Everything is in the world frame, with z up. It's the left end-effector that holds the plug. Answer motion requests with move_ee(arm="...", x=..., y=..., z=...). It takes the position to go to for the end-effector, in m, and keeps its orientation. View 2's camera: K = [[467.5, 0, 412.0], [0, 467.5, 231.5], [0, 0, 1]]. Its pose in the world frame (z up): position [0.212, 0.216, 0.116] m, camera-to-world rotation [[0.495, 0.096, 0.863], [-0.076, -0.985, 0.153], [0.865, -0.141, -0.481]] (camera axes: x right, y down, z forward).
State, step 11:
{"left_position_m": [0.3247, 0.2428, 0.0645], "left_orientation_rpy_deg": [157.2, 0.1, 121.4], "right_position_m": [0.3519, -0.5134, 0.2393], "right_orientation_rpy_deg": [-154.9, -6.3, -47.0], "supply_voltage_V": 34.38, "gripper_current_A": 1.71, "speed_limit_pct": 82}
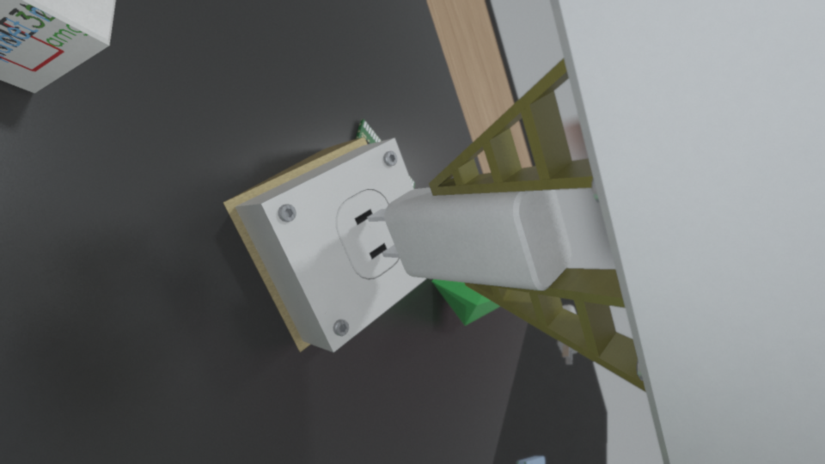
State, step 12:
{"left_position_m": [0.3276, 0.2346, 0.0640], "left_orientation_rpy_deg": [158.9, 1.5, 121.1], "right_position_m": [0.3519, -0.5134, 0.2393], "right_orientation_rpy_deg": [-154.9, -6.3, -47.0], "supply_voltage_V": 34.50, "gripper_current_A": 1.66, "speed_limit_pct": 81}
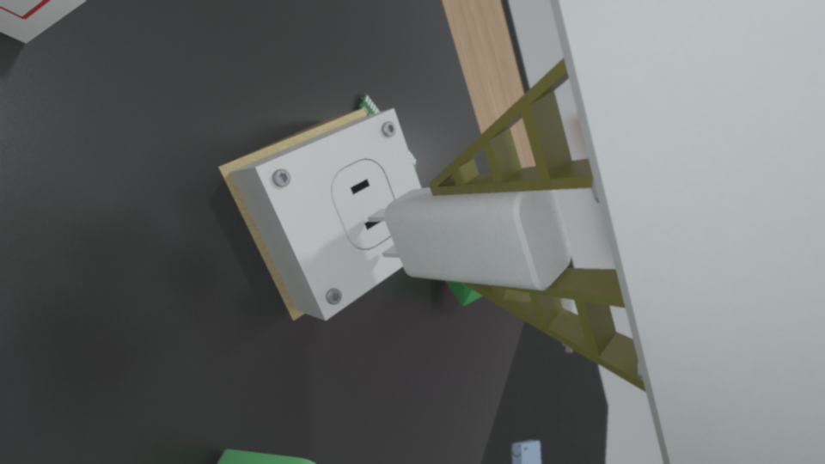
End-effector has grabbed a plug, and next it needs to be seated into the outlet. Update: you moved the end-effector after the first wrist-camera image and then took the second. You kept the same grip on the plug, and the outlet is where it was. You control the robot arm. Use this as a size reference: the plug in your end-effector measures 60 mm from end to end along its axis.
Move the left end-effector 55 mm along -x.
move_ee(arm="left", x=0.2726, y=0.2346, z=0.0640)
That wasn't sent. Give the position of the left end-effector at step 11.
[0.3247, 0.2428, 0.0645]
